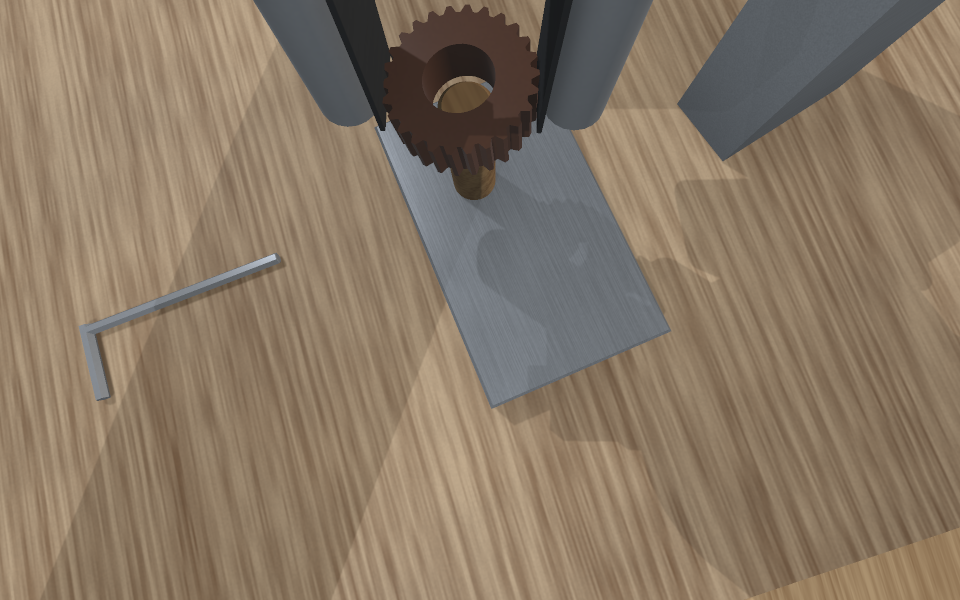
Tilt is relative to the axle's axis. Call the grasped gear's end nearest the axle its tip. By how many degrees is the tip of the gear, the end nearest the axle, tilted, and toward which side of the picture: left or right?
3.6° to the right

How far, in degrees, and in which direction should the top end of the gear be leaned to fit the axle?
3.6° to the right

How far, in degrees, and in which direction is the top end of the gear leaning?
3.6° to the left

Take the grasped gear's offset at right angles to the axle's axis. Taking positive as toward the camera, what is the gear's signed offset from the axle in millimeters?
+1.2 mm

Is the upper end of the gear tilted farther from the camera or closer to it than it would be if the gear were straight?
closer

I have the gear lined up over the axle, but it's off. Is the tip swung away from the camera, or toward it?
Away from the camera.
